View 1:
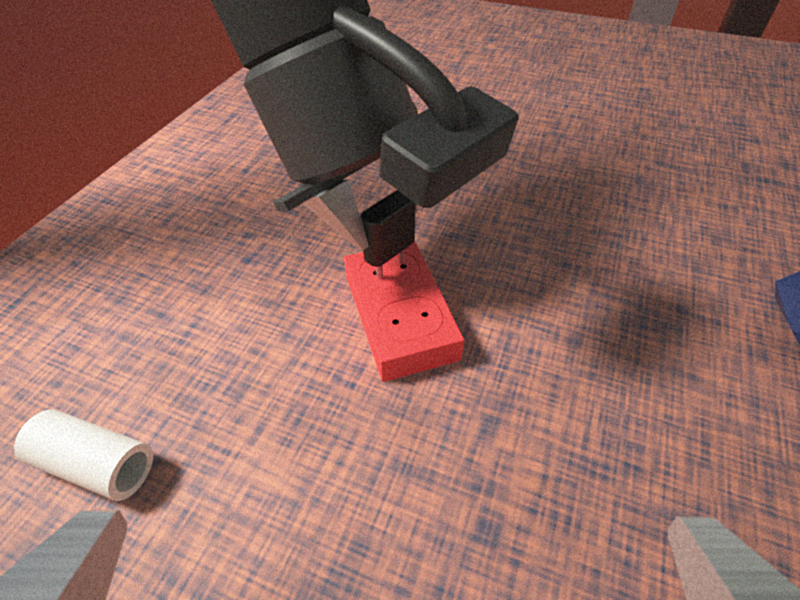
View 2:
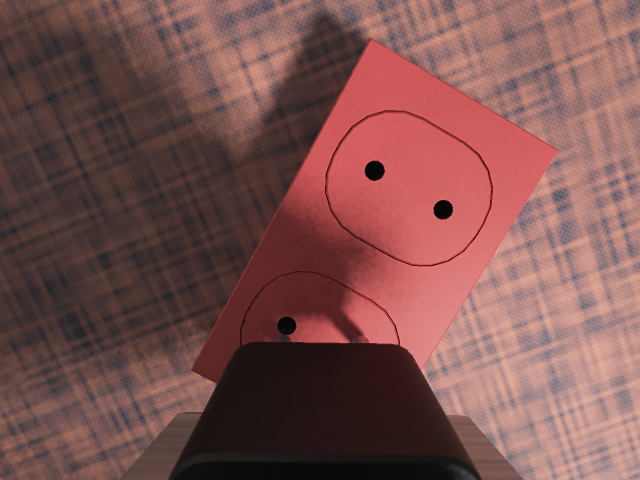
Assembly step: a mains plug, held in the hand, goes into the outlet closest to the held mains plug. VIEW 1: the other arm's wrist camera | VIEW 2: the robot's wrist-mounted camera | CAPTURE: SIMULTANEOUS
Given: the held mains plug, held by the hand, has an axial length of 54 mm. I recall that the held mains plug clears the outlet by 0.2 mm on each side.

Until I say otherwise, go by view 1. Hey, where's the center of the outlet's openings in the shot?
[389, 269]
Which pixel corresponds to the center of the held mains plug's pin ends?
[390, 268]
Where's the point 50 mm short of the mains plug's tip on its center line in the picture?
[388, 210]
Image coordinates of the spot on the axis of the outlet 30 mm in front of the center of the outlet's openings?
[388, 236]
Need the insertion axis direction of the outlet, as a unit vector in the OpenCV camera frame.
[0.01, 0.65, 0.76]
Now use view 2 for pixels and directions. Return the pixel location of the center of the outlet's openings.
[320, 343]
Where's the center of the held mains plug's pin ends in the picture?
[322, 343]
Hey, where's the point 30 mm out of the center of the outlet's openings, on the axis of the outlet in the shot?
[320, 409]
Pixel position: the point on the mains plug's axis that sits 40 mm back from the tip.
[324, 443]
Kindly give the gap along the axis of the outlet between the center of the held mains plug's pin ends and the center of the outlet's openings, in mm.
1.5 mm
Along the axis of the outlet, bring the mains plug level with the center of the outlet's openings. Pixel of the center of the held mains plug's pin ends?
[321, 340]
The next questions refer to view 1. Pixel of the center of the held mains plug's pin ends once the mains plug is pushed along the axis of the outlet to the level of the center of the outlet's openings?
[390, 270]
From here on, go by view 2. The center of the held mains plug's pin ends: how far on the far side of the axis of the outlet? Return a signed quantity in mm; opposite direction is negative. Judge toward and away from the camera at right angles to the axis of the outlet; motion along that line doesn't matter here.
-0.7
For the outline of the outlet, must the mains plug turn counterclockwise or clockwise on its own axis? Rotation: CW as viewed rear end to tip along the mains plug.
clockwise
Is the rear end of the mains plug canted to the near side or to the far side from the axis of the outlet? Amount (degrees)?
near side, 1°
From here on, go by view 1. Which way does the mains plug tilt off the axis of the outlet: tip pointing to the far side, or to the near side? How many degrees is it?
far side, 1°
